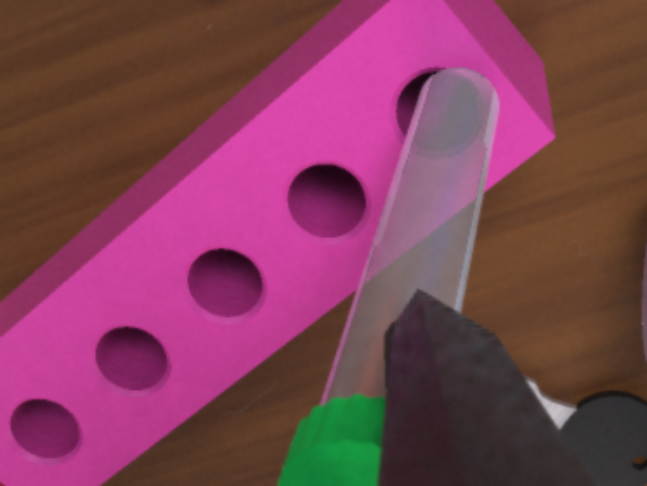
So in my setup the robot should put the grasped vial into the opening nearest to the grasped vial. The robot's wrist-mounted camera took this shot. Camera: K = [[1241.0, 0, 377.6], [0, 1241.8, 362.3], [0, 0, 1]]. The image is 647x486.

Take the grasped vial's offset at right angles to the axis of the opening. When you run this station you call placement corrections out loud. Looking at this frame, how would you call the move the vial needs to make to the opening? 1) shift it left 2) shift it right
1
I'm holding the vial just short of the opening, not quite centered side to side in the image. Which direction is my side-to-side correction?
Leftward.
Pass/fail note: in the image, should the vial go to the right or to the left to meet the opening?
To the left
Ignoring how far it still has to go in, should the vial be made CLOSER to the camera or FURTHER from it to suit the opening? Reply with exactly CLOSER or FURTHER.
FURTHER
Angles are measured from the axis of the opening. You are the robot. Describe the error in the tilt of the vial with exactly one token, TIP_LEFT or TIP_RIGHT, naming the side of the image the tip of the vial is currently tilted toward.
TIP_RIGHT
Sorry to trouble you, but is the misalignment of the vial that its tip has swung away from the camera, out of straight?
No
